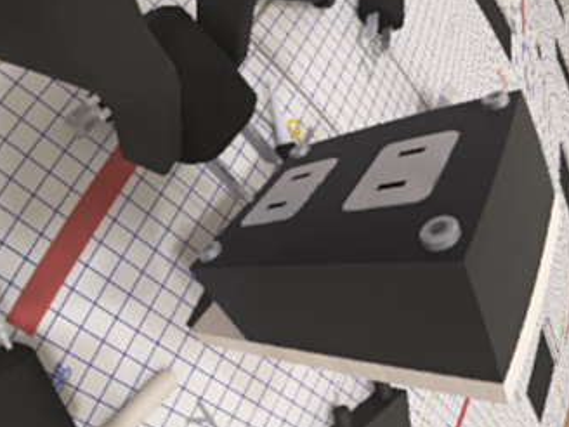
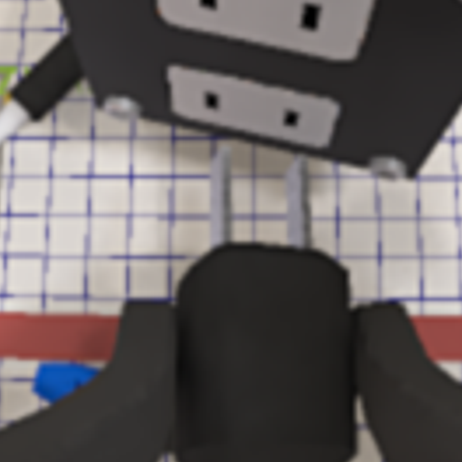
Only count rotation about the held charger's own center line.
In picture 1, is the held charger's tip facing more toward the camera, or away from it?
away
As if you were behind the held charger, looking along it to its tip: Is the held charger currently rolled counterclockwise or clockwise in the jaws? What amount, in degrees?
clockwise, 15 deg
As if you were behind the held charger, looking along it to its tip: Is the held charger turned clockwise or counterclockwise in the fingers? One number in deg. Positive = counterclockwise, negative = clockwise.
-15
